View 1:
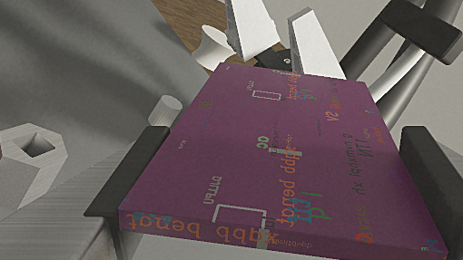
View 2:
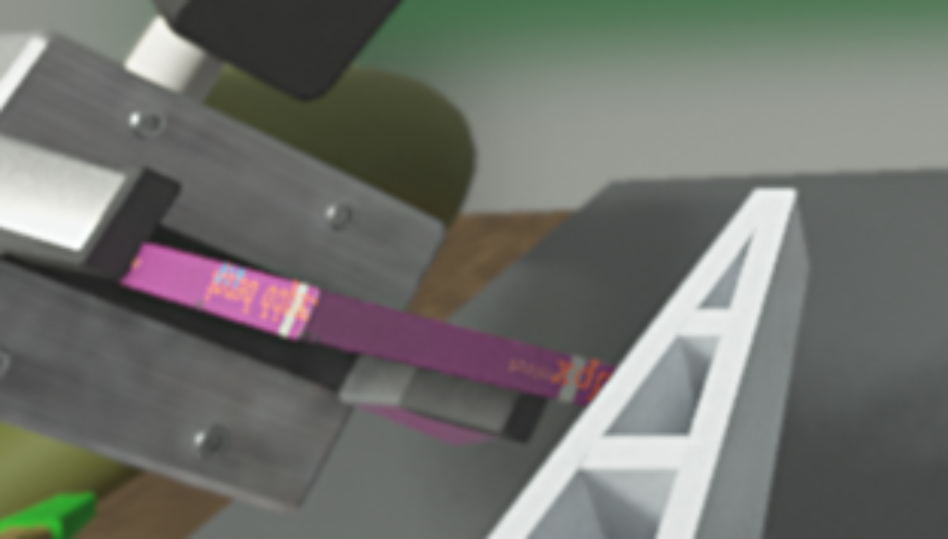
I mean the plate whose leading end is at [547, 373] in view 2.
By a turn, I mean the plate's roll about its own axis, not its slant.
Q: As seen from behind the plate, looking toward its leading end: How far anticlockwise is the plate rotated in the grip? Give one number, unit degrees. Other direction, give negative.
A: -7.8
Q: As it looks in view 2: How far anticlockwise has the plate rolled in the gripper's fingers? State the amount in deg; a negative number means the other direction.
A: +7.8
